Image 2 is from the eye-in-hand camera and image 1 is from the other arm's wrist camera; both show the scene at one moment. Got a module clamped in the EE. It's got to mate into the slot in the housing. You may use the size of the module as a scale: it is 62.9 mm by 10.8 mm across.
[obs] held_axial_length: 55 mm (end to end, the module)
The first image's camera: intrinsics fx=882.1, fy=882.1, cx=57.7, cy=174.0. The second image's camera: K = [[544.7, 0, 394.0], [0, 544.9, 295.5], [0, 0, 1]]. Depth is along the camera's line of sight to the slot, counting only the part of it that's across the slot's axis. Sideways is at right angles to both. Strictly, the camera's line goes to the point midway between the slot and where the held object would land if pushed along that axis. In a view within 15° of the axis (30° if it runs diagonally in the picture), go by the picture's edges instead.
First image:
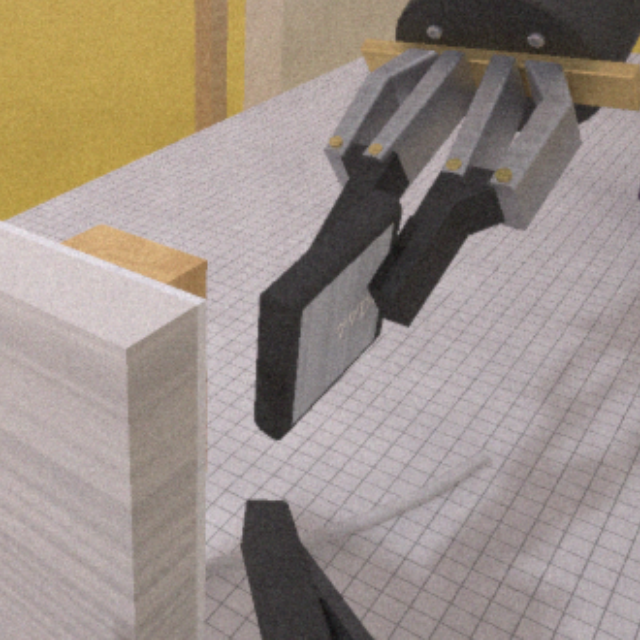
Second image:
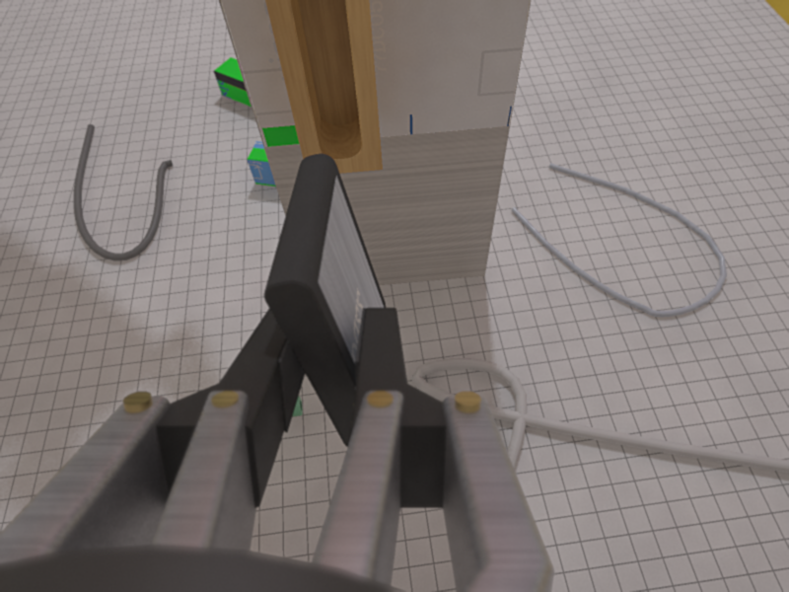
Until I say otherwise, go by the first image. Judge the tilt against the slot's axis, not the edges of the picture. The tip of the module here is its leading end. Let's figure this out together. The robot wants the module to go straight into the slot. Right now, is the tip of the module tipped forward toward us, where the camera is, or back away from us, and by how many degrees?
Back away from us, 14 degrees.

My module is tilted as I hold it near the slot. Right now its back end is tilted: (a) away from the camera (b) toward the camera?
b

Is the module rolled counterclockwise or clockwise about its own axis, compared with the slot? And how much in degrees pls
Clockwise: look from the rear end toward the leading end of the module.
Counterclockwise, 11°

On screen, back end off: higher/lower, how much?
Higher, 6°

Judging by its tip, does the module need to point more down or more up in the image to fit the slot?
up
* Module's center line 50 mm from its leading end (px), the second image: [332, 363]
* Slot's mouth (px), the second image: [330, 82]
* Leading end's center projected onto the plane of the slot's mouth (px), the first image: [151, 463]
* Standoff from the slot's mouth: 53.4 mm
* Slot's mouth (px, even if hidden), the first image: [154, 397]

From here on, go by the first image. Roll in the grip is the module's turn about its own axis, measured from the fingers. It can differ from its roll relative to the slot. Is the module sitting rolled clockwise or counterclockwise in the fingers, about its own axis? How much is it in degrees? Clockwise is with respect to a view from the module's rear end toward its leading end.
Counterclockwise, 14°
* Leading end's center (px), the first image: [270, 371]
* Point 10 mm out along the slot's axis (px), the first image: [180, 379]
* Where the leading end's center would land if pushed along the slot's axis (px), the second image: [342, 130]
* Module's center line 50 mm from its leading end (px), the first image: [367, 276]
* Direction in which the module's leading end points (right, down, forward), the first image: [-0.72, 0.49, -0.48]

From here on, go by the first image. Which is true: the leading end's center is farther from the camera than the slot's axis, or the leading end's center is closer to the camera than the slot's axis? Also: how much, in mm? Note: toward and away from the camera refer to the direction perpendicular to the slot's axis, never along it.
Farther, 16.4 mm

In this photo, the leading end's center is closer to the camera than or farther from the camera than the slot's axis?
Farther
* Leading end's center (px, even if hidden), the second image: [347, 243]

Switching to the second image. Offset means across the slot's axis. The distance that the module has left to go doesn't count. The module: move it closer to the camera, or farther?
Closer

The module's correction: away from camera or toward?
Toward the camera.
